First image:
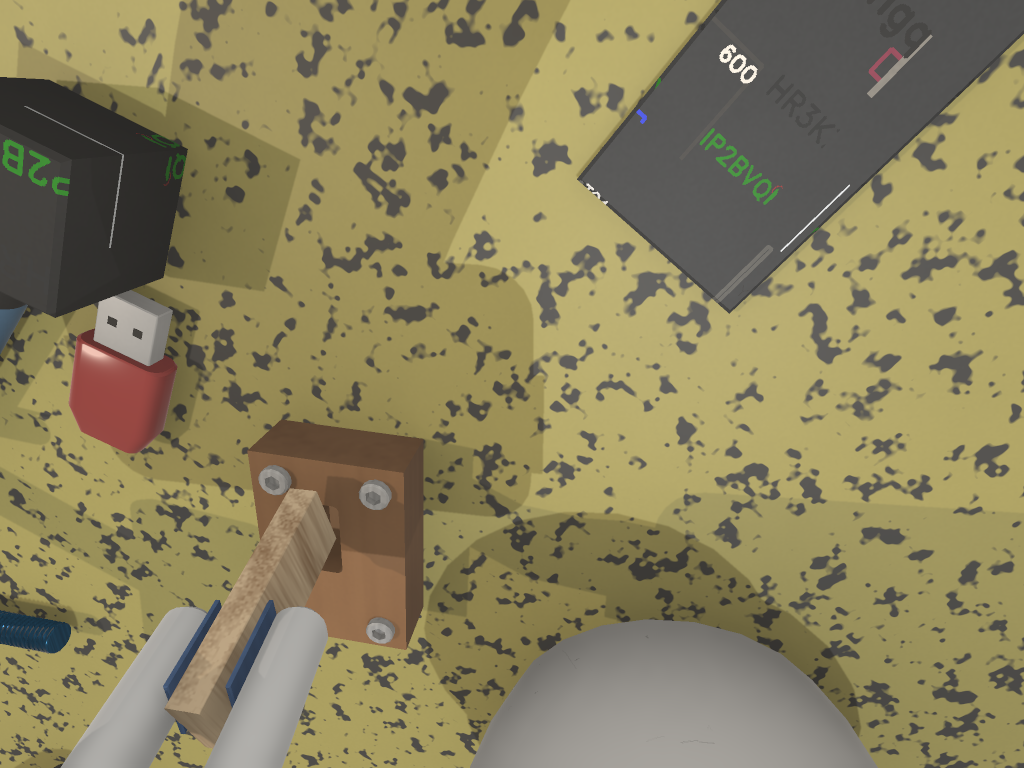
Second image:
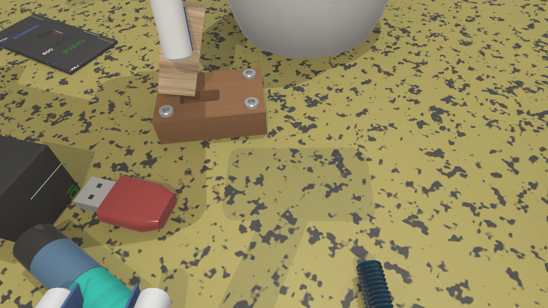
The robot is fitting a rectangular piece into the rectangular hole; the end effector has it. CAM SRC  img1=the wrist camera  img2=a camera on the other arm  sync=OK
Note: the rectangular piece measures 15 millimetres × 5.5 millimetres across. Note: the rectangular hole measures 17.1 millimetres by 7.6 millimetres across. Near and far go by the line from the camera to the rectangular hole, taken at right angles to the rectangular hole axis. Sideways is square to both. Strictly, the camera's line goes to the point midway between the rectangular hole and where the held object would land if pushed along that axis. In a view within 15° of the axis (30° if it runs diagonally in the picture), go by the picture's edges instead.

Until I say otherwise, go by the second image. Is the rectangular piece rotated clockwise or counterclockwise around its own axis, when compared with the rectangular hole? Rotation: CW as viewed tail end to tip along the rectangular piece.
counterclockwise
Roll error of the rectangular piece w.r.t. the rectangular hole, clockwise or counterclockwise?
counterclockwise
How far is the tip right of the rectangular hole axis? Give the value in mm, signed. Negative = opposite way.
-8.7
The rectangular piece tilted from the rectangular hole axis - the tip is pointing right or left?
left
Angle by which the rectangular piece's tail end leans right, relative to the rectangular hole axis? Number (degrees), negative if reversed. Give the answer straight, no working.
+16
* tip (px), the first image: (313, 514)
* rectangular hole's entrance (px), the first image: (322, 538)
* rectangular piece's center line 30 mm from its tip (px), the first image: (233, 670)
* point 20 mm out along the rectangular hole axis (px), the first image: (272, 611)
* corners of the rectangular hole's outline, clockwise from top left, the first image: (301, 501), (338, 507), (342, 573), (308, 568)
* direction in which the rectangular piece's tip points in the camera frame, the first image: [0.16, -0.65, 0.74]
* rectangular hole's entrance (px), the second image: (199, 96)
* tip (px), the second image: (176, 90)
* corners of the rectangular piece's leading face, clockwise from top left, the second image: (158, 84), (194, 88), (194, 96), (158, 93)
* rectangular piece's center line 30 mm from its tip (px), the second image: (181, 27)
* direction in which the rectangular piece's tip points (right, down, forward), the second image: [-0.25, 0.65, 0.71]
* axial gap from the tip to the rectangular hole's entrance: 3.8 mm
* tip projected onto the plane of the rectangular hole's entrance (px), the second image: (179, 97)
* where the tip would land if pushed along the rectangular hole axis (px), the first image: (322, 502)
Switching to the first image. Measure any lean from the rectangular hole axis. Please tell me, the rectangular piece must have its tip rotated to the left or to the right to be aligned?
To the right.
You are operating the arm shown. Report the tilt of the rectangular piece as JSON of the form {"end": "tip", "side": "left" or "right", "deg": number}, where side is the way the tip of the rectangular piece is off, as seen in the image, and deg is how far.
{"end": "tip", "side": "left", "deg": 8}
